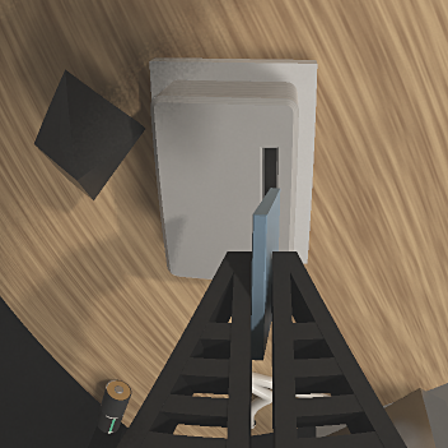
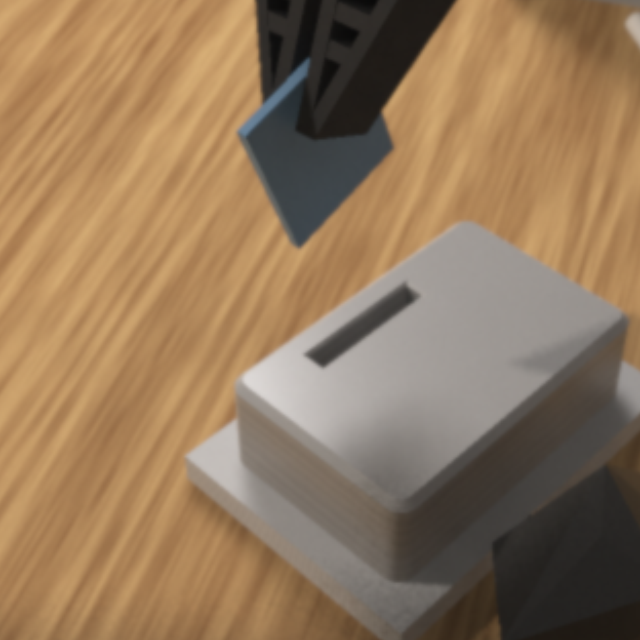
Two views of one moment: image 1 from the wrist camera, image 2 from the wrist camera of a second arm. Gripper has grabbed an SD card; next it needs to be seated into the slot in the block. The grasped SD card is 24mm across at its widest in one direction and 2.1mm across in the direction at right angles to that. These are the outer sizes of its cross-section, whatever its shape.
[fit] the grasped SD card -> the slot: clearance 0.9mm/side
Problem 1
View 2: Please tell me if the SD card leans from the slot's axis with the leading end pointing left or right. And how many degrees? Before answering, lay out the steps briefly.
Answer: Leading end at x=343, y=195
30 mm back along its center line: x=299, y=86
If it were straight, that would be at x=343, y=43
The difference has a component of 43.5 px left
At about 6.66 px/mm, that's 43.5 / 6.66 = 6.5 mm
Its back end leans asin(6.5 / 30) = 13° that way, so its leading end points right
So: Right, 13 deg
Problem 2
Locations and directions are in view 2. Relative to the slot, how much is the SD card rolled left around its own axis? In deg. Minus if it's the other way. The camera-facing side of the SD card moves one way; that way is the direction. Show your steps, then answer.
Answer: Across its leading end, its midline runs from x=295, y=247 to x=390, y=146
Matched to the slot, that would run from x=295, y=246 to x=390, y=146
So it's rolled about 1° right
So: -1
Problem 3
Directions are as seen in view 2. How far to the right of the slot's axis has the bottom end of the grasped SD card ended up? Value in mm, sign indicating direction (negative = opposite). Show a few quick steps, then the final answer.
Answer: Leading end at x=343, y=195, slot at x=366, y=323
Gap along the axis ≈ 30.2 mm
Pushed straight in, it lands at x=343, y=325
Its miss has a component of 23.3 px left
Scale that way ≈ 5.56 px/mm
Offset = 23.3 / 5.56 = 4.2 mm
So: -4.2
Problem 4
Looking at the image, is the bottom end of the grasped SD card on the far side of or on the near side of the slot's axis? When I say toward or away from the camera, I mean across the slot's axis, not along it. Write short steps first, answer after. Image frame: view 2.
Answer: View 2: leading end at x=343, y=195, slot at x=366, y=323
View 1: leading end at x=274, y=241, slot at x=269, y=190
Let g be the gap along the axis, d the offset away from view 2's camera, and s the offset to the right in view 2
s ≈ -4.2 mm
In view 2 it looks 21.0 mm out along the axis: 0.71 g + 0.7 d + 0.01 s = 21.0
In view 1 it looks 2.2 mm across the axis (right is positive): 0.75 d - 0.67 s = 2.2
Solving: g = 30.4 mm, d = -0.8 mm
So: Near side
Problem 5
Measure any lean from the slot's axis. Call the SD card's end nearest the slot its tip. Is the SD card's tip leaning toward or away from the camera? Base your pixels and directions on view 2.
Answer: It's leaning away from the camera.
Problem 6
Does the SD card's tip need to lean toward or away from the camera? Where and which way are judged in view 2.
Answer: It needs to lean toward the camera.
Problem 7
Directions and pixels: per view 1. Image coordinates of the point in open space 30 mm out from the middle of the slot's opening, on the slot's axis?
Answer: x=262, y=252
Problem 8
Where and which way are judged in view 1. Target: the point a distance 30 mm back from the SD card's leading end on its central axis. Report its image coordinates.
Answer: x=259, y=288
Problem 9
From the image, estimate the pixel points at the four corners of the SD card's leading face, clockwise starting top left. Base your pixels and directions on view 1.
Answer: x=270, y=187, x=280, y=188, x=277, y=291, x=267, y=291
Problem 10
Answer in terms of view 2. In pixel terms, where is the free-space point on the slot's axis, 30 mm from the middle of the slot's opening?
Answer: x=368, y=194
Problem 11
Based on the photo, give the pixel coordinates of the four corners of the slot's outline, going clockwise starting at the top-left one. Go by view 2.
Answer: x=307, y=354, x=406, y=283, x=422, y=293, x=323, y=366
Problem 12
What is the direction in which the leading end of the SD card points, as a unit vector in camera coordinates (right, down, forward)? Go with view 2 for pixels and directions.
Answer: [0.19, 0.53, 0.83]
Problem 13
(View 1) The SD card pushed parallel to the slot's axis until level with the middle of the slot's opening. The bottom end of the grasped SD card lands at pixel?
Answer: x=278, y=179
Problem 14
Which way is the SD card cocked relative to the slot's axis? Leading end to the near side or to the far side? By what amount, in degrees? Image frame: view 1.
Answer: Far side, 21 deg
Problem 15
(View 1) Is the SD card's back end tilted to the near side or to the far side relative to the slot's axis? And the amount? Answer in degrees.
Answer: Near side, 21 deg
